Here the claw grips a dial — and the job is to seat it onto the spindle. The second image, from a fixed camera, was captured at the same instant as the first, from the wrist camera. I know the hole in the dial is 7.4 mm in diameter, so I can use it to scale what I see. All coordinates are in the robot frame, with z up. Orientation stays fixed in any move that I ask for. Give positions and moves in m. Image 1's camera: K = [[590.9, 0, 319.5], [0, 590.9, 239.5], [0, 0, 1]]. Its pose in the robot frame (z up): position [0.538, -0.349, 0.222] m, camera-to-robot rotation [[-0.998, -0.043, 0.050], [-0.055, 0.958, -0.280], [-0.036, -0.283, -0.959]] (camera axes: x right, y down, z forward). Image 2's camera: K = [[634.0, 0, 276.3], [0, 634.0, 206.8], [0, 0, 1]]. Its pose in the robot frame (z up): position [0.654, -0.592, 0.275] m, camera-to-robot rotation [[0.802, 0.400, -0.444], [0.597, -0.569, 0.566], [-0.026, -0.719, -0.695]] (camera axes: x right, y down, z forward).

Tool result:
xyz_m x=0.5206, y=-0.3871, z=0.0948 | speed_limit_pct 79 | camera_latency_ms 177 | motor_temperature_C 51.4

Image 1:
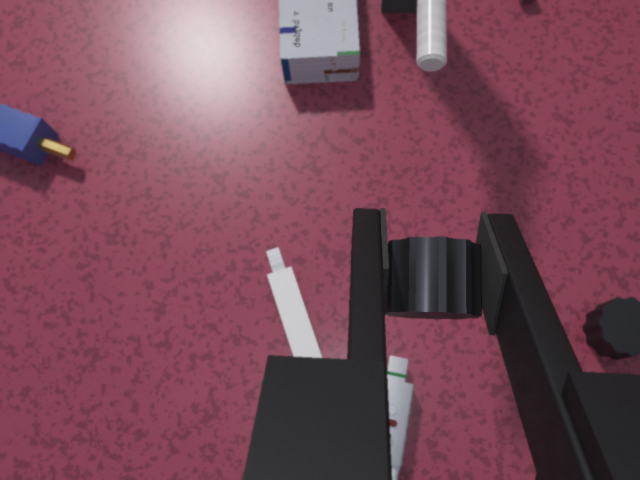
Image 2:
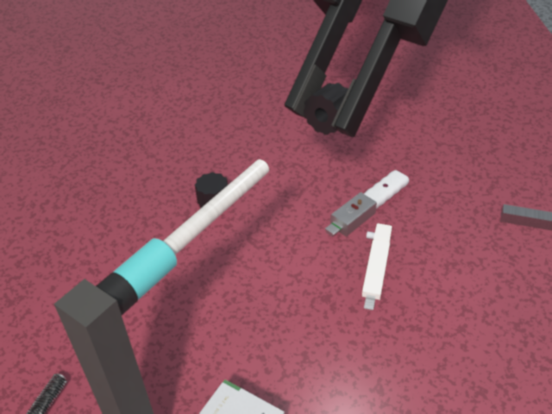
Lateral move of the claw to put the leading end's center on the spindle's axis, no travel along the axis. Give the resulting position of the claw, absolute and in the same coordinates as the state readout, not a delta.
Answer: x=0.5206, y=-0.3871, z=0.0947
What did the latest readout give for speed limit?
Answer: 79%
